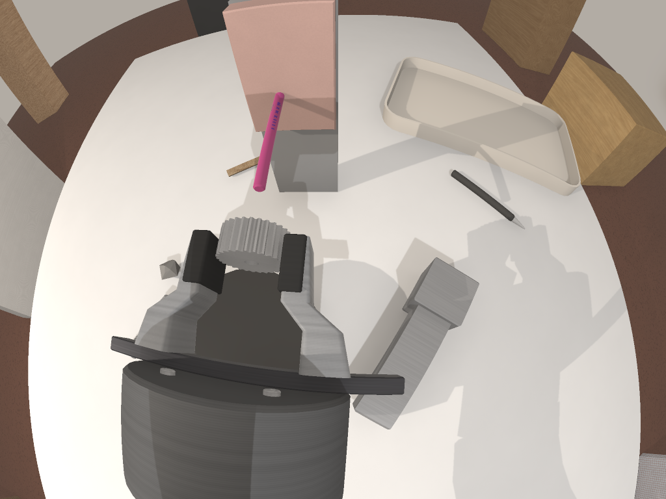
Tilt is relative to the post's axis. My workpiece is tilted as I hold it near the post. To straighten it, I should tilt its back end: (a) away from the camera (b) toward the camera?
b
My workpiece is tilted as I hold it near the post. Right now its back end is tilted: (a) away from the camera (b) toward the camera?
a
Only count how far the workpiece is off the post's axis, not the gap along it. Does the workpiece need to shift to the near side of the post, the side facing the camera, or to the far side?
near
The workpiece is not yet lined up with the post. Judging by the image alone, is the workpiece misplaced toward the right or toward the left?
Toward the right
